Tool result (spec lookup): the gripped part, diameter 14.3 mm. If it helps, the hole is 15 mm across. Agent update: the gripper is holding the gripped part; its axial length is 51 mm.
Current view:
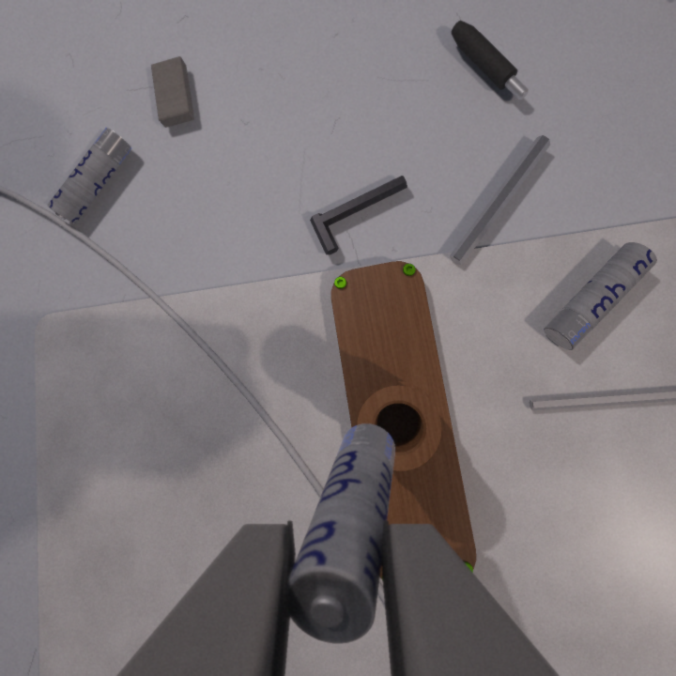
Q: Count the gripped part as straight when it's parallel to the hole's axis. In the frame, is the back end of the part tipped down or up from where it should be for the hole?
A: down
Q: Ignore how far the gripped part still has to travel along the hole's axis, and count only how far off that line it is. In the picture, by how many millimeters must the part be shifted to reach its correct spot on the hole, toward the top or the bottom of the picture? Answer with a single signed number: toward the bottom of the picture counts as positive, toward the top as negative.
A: -3.8 mm
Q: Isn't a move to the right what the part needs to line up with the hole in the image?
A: Yes
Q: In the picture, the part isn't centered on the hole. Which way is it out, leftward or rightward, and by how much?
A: Leftward, 8.3 mm
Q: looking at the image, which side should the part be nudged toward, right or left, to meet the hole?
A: right
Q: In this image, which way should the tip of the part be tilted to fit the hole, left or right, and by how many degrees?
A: Left, 4 degrees
